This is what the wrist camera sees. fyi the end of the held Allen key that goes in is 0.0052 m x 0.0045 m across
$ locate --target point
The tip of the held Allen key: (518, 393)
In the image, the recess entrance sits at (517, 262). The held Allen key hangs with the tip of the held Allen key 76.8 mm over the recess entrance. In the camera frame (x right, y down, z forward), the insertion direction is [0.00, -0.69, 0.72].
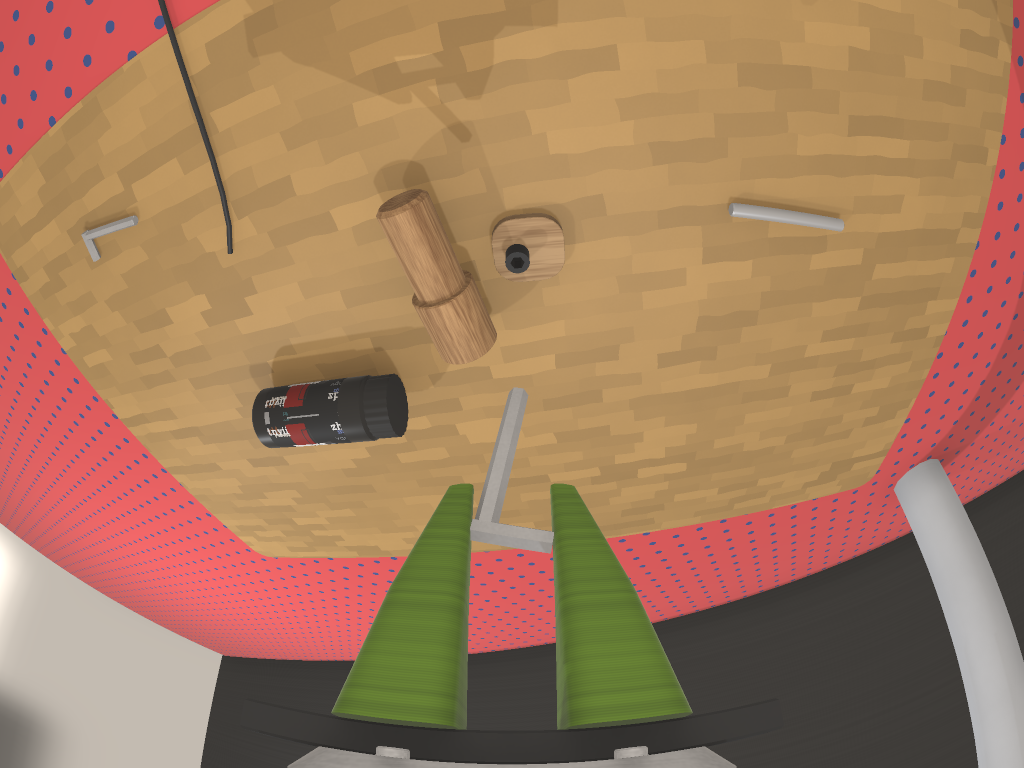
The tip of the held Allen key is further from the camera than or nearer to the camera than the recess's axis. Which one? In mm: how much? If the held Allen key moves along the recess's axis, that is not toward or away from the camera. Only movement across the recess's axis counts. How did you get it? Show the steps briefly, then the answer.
Tip at (518, 393), recess at (517, 262)
Gap along the axis ≈ 76.8 mm
Pushed straight in, it lands at (516, 254)
Its miss has a component of 8.3 px nearer to the camera
Scale that way ≈ 2.21 px/mm
Offset = 8.3 / 2.21 = 3.8 mm
So: Nearer, 3.8 mm
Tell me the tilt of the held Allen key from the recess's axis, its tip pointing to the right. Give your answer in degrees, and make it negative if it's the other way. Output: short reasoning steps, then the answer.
Tip at (518, 393)
30 mm back along its center line: (495, 487)
If it were straight, that would be at (520, 488)
The difference has a component of 25.0 px to the left
At about 4.49 px/mm, that's 25.0 / 4.49 = 5.6 mm
Its back end leans asin(5.6 / 30) = 11° that way, so its tip points to the right
So: 11
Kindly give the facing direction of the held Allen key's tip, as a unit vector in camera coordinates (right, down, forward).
[0.18, -0.69, 0.70]
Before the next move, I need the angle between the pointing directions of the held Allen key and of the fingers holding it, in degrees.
11°
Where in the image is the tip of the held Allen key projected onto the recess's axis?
(520, 402)
